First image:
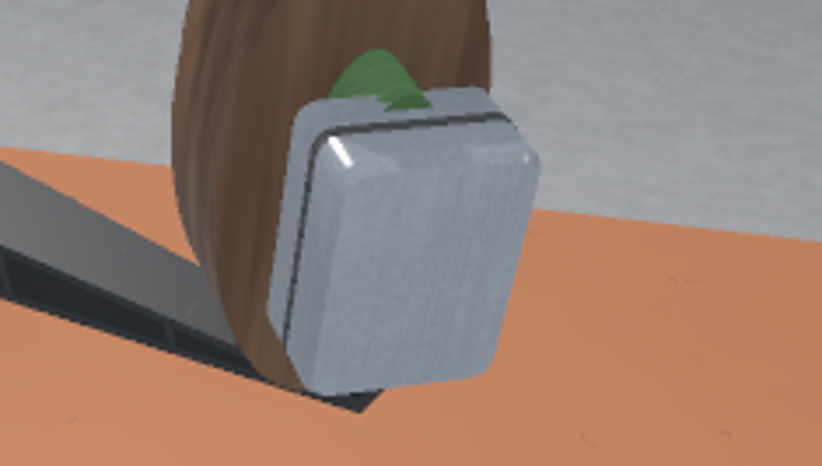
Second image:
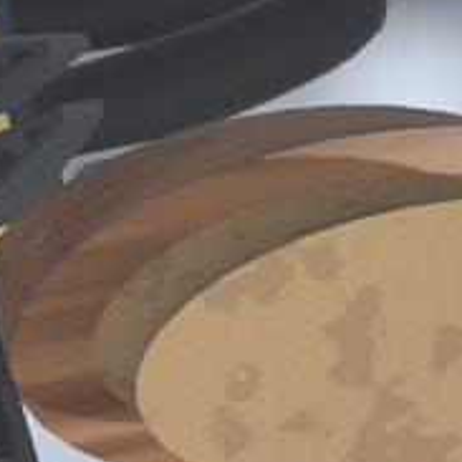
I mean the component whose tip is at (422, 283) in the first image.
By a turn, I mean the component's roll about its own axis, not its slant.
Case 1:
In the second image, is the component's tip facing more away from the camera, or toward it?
away
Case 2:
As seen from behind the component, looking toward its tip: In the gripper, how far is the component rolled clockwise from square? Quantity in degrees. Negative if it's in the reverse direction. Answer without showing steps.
-12
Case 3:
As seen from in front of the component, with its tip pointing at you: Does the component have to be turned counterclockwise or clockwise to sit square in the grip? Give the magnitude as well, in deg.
counterclockwise, 12 degrees
